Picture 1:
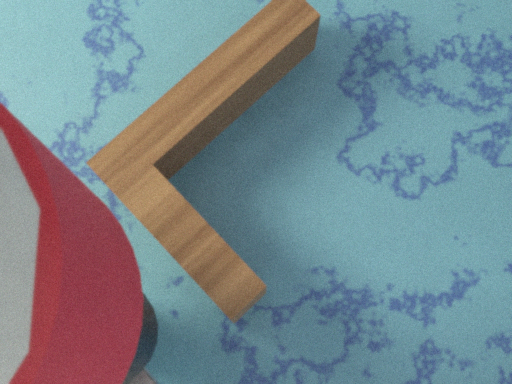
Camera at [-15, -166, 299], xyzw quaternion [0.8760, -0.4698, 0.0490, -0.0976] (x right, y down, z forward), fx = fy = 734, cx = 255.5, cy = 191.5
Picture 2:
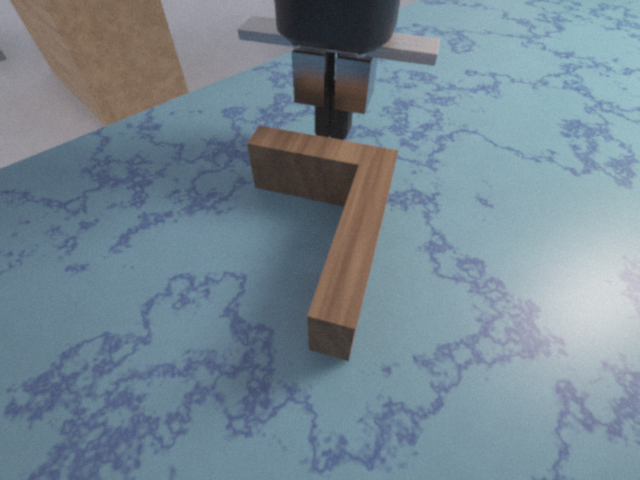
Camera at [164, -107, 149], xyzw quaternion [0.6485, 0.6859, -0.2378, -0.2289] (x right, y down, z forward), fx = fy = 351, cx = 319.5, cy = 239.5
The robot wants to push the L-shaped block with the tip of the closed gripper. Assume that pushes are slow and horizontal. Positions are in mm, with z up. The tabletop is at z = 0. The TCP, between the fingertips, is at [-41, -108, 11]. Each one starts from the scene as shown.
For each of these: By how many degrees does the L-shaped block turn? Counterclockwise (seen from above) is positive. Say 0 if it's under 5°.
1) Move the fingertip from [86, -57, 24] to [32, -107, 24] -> 0
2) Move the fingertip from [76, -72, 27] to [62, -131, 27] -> -47
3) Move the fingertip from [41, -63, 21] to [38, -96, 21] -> 0
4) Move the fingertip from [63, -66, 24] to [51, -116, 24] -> -22
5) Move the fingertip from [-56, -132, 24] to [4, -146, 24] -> 16
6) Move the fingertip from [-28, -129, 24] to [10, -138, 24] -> 17
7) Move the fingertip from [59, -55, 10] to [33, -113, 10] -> 0
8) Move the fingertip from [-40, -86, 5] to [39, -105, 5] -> 0
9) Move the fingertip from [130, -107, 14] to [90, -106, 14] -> 0
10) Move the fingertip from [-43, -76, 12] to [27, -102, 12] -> 0
